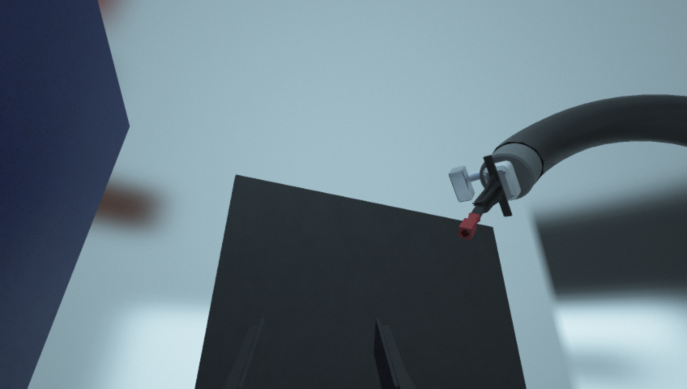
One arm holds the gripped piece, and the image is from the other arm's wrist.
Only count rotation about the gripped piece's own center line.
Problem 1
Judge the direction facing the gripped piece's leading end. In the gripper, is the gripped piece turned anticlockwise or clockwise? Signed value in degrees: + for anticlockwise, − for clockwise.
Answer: -22.1
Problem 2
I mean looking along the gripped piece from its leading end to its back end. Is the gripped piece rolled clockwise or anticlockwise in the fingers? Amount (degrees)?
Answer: Clockwise, 22.1°
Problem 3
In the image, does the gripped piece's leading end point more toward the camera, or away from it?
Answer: Toward
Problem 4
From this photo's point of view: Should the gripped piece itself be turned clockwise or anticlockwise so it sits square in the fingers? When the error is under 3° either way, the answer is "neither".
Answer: Anticlockwise
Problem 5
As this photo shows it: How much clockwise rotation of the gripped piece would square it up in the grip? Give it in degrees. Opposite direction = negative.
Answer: -22.1
